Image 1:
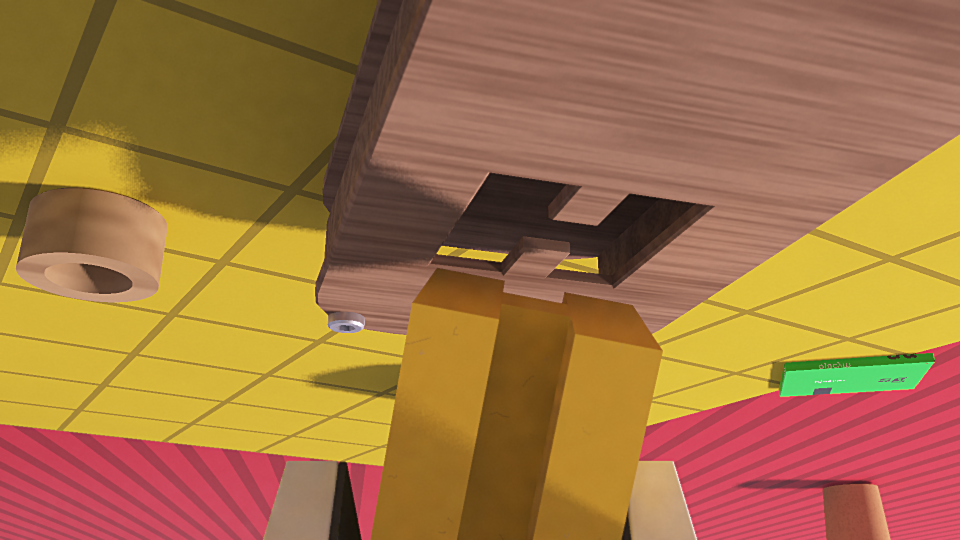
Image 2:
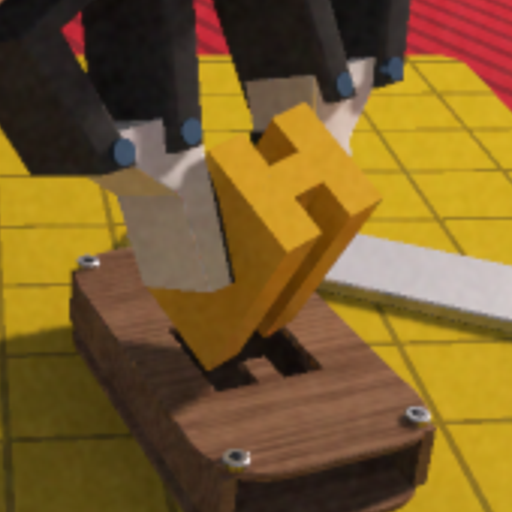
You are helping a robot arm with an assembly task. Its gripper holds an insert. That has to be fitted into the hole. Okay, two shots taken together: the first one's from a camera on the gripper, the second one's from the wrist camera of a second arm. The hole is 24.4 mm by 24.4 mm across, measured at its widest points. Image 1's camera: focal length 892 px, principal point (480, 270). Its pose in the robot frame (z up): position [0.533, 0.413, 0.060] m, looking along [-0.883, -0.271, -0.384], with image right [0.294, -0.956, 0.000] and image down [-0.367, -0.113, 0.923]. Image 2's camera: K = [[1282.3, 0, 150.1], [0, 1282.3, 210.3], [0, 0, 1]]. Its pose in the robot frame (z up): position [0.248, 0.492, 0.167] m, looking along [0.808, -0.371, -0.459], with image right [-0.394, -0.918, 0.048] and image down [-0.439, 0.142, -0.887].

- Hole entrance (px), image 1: (559, 238)
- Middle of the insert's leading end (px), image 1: (535, 303)
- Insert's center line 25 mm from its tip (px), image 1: (491, 527)
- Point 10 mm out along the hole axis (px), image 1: (563, 321)
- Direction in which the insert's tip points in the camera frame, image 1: [0.18, -0.97, -0.15]
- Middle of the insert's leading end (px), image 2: (218, 301)
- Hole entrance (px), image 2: (243, 348)
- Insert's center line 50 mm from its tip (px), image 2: (295, 175)
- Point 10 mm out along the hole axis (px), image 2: (247, 307)
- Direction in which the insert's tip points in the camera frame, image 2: [-0.23, 0.51, 0.83]
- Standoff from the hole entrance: 10 mm
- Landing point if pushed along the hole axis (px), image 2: (214, 341)
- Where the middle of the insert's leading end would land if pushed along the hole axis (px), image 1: (533, 217)

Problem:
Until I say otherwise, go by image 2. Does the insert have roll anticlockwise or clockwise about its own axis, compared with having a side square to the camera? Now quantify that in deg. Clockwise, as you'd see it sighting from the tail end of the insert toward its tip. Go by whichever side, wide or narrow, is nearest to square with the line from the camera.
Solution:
Clockwise, 25°

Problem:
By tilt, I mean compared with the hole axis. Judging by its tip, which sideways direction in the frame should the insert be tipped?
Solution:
Right

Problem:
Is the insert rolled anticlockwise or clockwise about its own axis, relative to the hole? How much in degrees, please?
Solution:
Anticlockwise, 17°

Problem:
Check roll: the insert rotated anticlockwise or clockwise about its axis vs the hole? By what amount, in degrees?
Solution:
Anticlockwise, 17°

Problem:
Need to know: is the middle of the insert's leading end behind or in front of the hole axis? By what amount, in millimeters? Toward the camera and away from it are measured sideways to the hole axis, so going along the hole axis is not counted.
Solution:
Behind, 1 mm

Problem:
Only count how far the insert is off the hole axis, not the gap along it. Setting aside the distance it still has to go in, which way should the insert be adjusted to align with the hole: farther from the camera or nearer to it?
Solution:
Nearer

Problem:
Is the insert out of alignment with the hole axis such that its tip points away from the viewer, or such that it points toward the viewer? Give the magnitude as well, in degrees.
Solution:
Away, 30°

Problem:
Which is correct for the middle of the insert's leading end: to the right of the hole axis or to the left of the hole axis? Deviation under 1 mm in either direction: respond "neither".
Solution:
Left

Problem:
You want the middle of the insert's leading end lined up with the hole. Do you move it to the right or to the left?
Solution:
Right
